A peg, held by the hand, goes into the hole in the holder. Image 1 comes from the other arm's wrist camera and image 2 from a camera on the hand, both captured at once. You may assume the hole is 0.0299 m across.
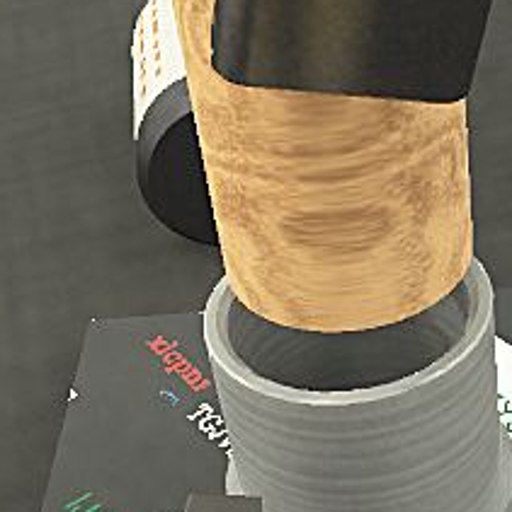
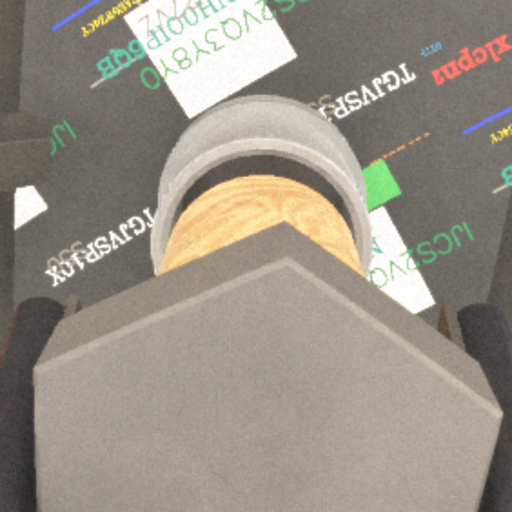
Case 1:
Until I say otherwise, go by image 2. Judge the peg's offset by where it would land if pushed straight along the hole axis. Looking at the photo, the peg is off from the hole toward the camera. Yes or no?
No
